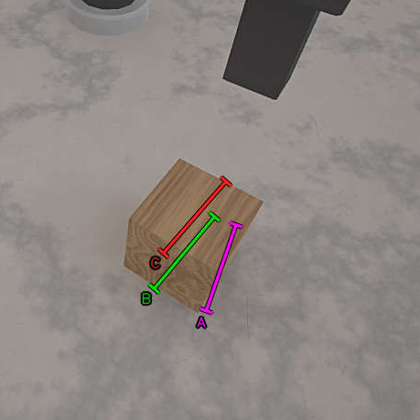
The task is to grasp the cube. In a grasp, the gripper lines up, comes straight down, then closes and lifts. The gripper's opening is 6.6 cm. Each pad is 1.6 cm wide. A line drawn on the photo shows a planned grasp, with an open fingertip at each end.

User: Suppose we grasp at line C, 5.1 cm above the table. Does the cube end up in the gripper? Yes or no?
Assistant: Yes
